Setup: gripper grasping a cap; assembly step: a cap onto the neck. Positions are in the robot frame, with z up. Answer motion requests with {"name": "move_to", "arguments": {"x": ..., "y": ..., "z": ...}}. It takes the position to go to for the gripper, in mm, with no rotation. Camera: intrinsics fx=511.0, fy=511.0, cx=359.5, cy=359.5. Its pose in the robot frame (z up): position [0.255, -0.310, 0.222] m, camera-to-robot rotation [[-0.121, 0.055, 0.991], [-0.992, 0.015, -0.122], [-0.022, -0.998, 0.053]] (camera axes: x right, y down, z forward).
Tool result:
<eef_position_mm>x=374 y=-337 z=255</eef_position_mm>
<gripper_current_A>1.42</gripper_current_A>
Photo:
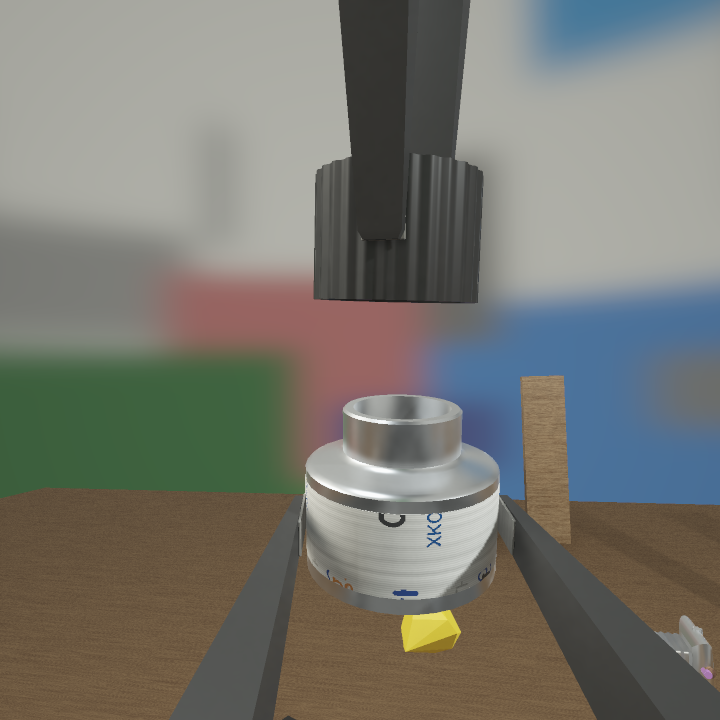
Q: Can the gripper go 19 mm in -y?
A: {"name": "move_to", "arguments": {"x": 374, "y": -356, "z": 255}}
